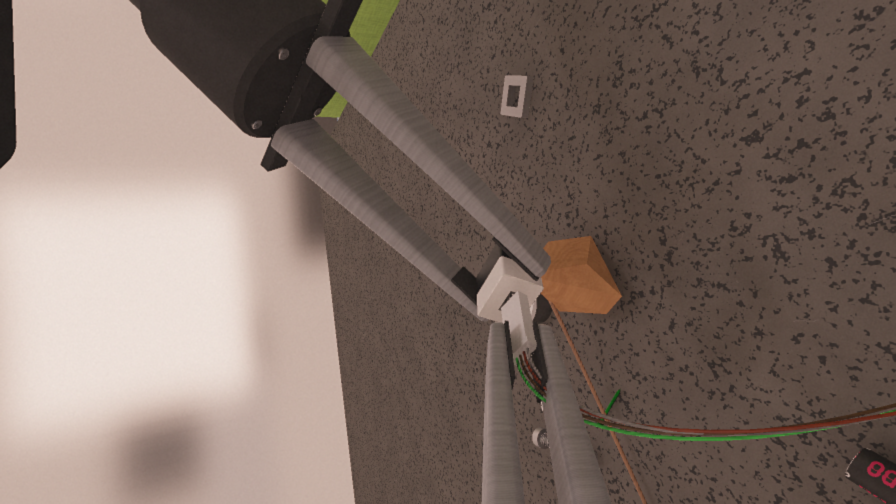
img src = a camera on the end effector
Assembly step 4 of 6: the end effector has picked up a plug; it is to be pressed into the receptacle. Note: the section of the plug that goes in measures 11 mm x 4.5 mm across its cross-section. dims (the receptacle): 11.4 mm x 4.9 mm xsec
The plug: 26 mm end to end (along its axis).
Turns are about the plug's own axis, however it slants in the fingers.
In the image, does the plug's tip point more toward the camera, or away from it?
away

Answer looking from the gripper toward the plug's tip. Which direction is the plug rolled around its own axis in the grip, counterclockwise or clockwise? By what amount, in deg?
clockwise, 29 deg
